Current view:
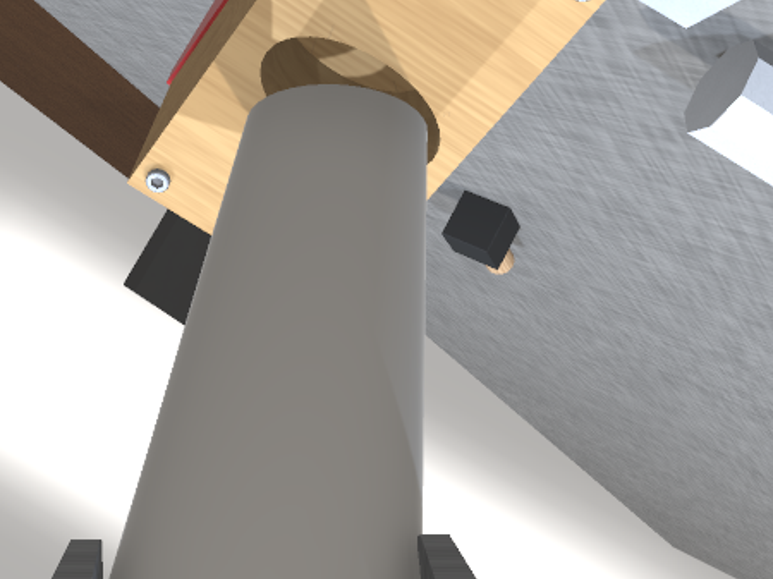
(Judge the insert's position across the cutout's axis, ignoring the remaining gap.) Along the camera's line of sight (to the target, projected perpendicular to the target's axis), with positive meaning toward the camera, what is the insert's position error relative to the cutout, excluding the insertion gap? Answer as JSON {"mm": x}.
{"mm": -2.8}

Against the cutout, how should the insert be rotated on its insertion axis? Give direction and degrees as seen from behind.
Clockwise 34°

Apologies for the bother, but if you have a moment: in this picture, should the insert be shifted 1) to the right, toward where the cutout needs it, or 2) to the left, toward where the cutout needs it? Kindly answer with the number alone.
1

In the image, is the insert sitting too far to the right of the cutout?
No

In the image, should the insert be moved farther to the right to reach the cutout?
Yes
